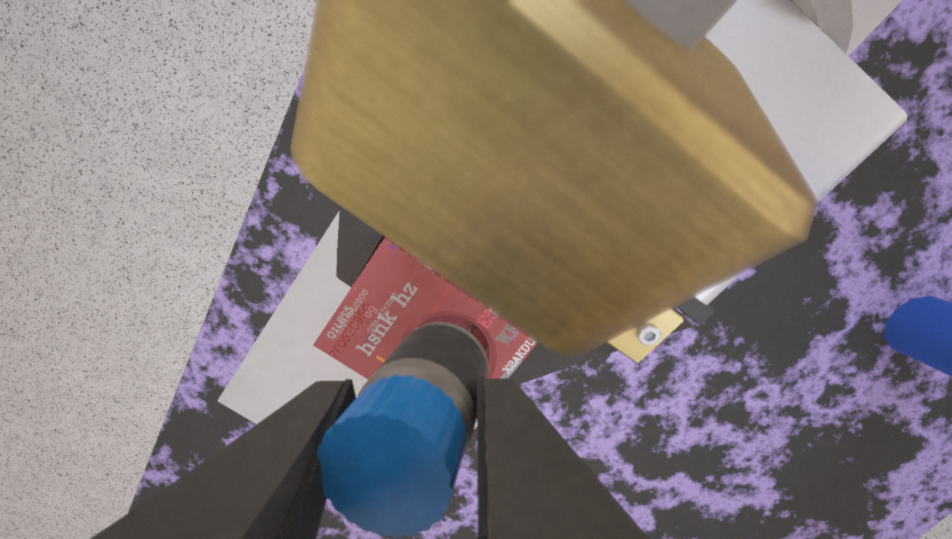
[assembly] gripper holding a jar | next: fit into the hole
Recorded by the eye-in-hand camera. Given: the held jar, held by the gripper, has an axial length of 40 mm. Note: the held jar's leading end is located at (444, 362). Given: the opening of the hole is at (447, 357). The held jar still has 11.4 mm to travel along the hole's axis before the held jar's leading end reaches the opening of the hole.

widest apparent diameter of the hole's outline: 85 px
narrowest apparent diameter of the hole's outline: 77 px
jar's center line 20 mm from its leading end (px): (420, 406)
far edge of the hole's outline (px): (441, 394)
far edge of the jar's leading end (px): (439, 394)
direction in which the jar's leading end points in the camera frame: [0.17, -0.21, 0.96]
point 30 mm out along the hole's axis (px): (436, 424)
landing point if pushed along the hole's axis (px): (448, 342)
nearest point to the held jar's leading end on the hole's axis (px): (443, 378)
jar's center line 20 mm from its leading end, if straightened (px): (436, 409)
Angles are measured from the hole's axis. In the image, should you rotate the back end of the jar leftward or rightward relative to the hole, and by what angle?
Rightward, 9°
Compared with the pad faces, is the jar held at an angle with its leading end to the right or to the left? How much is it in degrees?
9° right
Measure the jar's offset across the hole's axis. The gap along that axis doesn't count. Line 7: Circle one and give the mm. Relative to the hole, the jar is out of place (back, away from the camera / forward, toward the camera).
Forward, toward the camera, 4.7 mm
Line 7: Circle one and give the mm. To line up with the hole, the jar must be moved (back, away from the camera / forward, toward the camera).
Back, away from the camera, 4.7 mm
